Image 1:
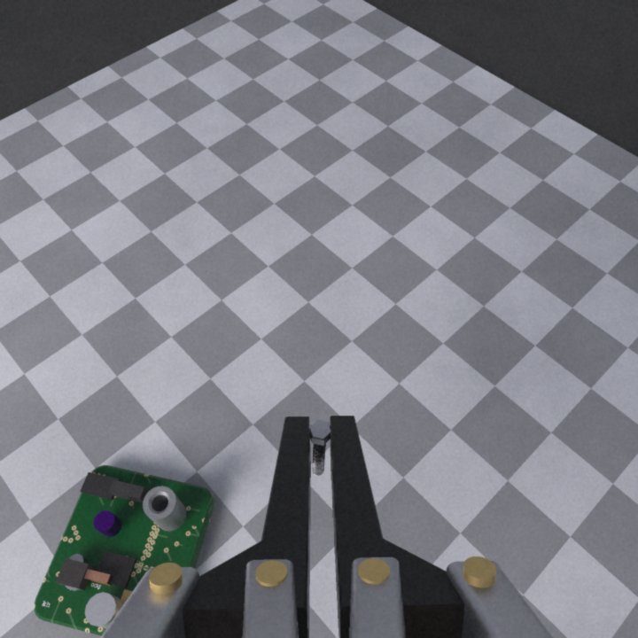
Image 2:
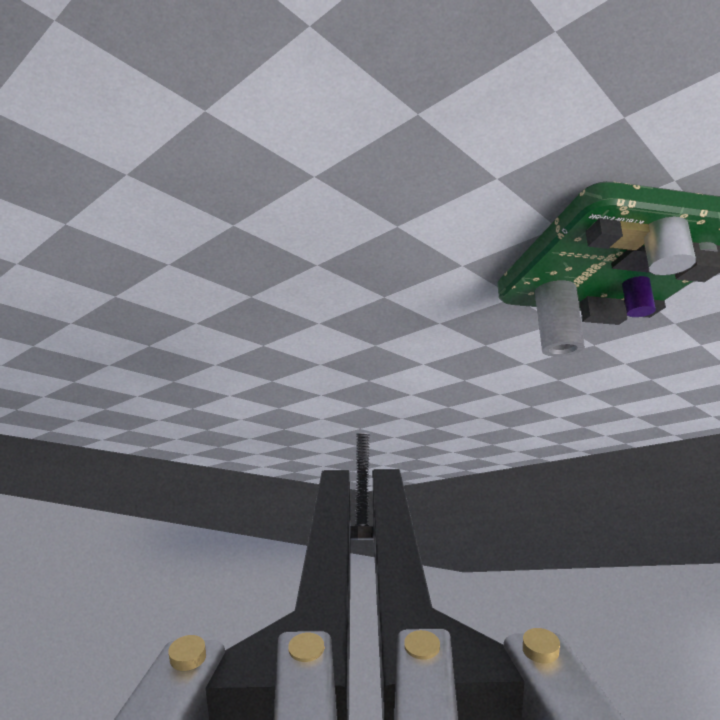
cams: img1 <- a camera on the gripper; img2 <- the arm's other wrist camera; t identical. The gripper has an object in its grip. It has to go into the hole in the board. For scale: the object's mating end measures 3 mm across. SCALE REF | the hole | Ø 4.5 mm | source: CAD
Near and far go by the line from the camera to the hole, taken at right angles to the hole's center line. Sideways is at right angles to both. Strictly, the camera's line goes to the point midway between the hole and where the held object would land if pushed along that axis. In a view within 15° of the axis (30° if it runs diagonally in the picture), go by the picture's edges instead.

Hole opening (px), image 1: (159, 502)
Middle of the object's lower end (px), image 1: (318, 470)
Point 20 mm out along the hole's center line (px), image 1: (139, 480)
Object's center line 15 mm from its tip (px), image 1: (319, 442)
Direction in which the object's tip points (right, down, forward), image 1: [-0.02, 0.62, 0.78]
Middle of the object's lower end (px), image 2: (363, 433)
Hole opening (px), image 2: (563, 349)
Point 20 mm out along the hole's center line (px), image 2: (575, 441)
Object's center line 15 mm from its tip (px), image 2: (362, 507)
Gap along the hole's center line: 16.8 mm
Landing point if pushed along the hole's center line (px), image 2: (361, 357)
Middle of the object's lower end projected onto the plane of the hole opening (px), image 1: (318, 489)
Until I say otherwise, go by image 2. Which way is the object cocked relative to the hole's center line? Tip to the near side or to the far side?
Near side
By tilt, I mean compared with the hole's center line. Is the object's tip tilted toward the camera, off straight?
Yes.
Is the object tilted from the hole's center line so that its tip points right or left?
Right
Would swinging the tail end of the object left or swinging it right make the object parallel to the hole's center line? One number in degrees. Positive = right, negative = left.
+3
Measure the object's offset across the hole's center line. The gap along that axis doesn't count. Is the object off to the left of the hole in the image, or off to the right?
It's off to the left.
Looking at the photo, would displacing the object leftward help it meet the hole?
No
